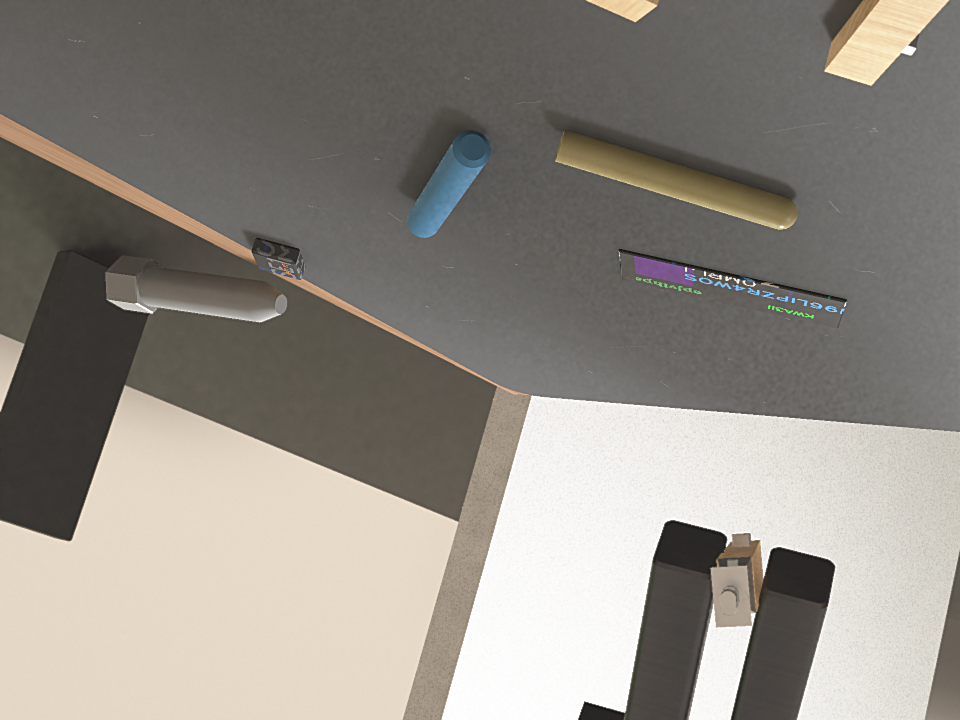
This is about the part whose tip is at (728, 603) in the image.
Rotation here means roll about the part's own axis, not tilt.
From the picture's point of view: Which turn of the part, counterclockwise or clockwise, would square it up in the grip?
Clockwise

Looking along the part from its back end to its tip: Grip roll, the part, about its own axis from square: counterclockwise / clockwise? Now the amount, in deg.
Clockwise, 18°
